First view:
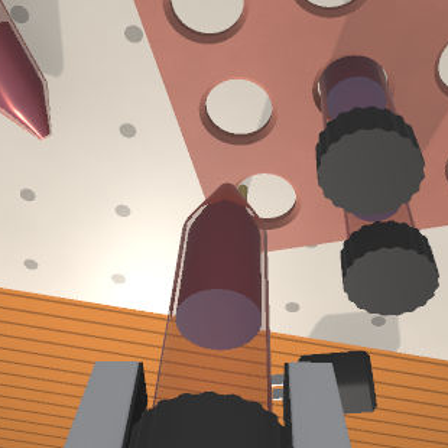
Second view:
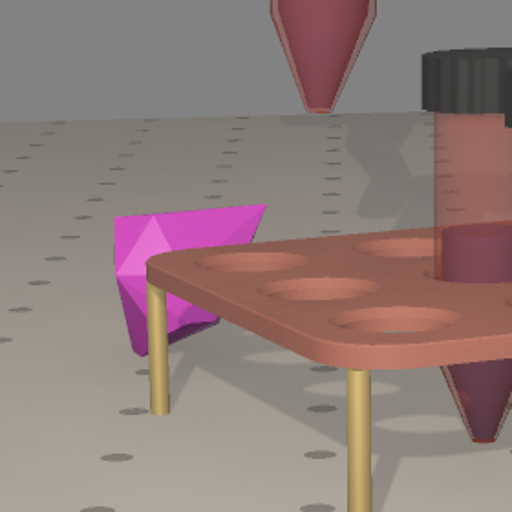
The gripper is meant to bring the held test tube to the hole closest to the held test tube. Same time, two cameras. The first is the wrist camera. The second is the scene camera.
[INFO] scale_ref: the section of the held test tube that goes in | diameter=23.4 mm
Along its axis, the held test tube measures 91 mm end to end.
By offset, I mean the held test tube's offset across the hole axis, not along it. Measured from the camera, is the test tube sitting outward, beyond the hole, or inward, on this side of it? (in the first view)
Outward
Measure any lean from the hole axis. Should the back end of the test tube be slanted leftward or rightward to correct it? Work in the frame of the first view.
It should be slanted leftward.
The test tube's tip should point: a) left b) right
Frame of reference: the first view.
b
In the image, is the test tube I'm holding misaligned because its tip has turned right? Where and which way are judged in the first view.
No
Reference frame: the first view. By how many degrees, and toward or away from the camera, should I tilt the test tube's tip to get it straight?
2 degrees, toward the camera.
